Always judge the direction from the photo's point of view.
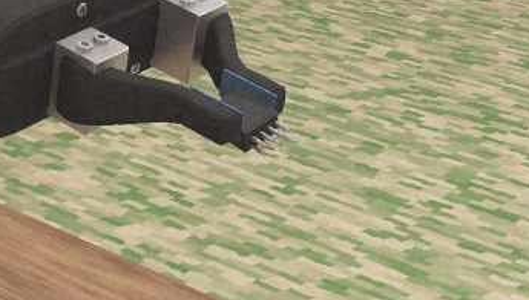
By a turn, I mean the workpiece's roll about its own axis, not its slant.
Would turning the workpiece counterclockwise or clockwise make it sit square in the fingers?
clockwise
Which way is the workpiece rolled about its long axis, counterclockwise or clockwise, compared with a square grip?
counterclockwise
